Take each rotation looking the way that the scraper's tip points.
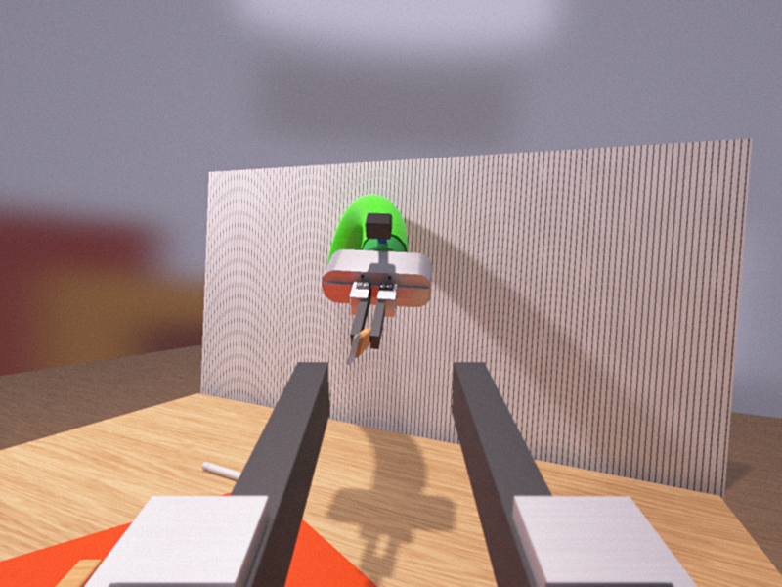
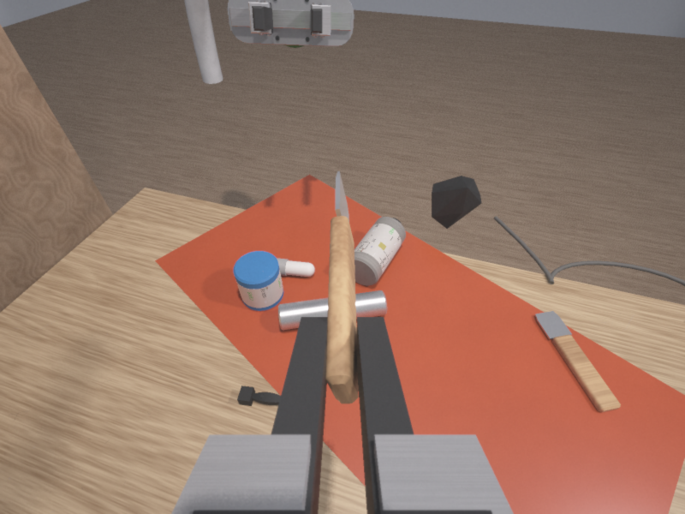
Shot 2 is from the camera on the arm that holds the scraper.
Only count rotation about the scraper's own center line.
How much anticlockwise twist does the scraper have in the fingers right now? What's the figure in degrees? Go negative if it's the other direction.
11
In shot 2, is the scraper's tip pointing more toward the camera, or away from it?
away
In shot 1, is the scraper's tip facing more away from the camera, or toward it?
toward
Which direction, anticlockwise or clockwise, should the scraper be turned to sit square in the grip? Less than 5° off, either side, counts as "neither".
clockwise
